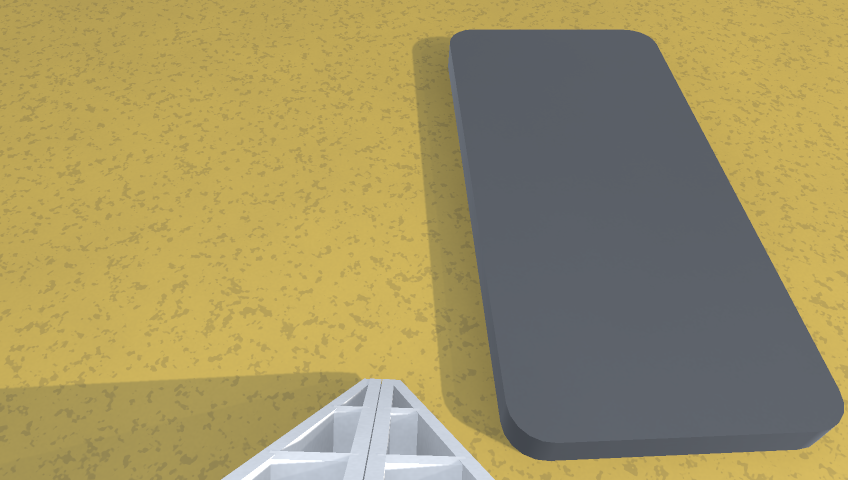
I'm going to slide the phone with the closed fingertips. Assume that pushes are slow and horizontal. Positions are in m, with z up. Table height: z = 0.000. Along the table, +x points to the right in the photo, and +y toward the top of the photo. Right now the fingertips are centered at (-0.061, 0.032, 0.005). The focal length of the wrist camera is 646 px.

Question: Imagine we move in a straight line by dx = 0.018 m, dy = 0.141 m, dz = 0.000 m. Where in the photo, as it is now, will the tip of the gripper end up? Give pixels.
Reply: (447, 45)

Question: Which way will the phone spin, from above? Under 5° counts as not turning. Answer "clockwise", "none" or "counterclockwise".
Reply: none
